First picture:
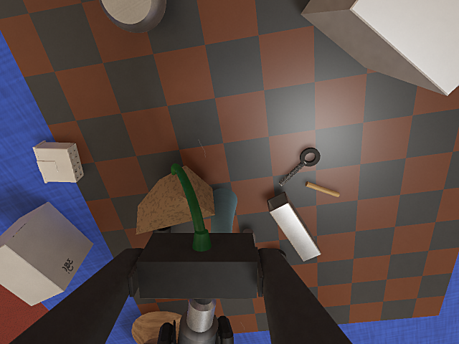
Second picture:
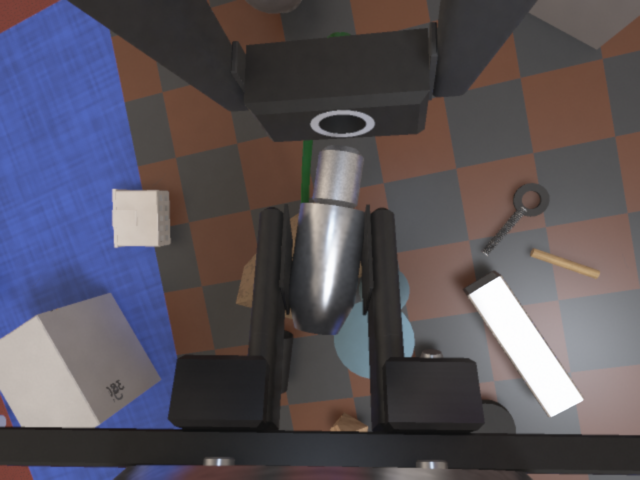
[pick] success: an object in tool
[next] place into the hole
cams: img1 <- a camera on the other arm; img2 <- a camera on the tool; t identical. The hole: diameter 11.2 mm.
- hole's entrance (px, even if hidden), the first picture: x=202, y=284
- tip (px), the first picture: x=203, y=297
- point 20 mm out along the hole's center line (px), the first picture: x=204, y=327
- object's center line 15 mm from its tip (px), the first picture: x=198, y=324
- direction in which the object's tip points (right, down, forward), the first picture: [0.15, -0.92, -0.36]
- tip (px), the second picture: x=342, y=149
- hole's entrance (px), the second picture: x=342, y=124
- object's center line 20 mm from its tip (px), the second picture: x=330, y=234
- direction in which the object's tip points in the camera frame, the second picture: [0.14, -0.99, 0.02]
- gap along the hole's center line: 6.0 mm
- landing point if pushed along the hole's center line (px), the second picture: x=342, y=124
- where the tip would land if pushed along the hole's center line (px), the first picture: x=203, y=283
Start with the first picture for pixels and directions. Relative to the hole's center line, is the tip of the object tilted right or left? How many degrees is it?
right, 8.1°
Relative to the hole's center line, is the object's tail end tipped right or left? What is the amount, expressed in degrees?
left, 8.1°
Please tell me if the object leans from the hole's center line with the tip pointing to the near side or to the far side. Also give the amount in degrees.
near side, 7.6°
